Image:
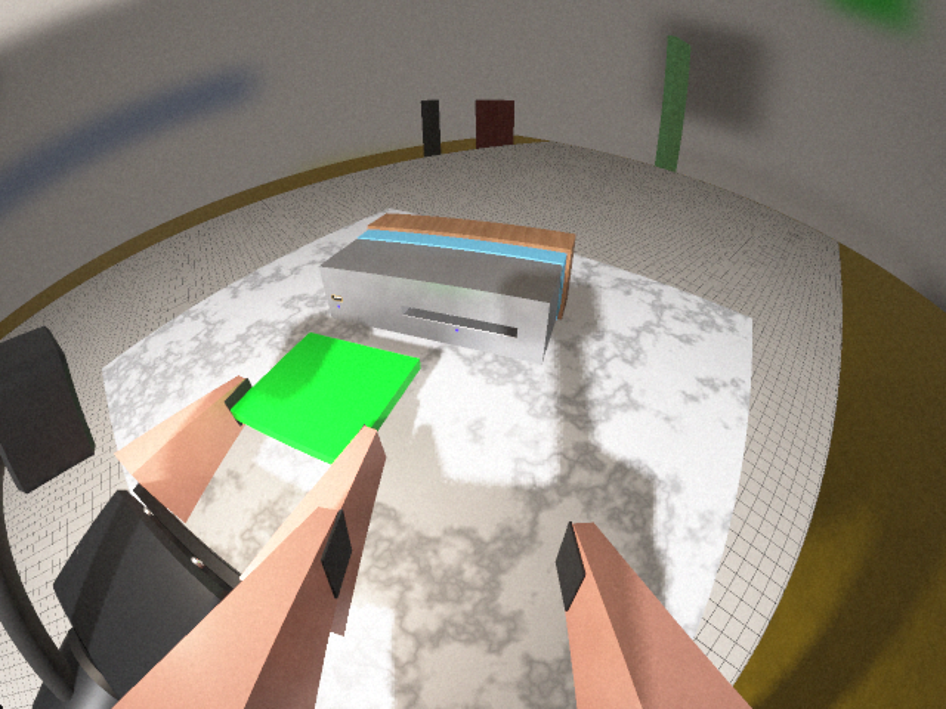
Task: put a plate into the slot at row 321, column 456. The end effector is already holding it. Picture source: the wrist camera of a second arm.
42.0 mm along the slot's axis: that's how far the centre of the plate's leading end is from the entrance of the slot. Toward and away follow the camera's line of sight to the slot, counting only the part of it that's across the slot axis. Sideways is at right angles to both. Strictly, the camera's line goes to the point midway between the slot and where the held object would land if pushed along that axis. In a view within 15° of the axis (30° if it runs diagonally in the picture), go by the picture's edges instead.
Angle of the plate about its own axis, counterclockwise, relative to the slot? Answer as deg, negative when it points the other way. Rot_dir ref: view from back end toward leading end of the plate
0
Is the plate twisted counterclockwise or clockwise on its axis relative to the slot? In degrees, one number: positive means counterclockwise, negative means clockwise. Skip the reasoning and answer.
0
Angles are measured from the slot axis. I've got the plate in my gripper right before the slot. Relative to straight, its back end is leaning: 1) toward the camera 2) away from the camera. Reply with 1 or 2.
1
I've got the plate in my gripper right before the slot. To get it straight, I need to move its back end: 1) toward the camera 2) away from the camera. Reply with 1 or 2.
2
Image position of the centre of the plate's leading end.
(360, 348)
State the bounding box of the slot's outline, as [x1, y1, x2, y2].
[401, 306, 517, 337]
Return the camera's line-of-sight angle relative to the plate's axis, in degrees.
52°
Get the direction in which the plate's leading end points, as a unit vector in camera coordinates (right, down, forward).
[0.32, -0.57, 0.76]
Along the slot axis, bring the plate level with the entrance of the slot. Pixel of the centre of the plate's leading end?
(399, 305)
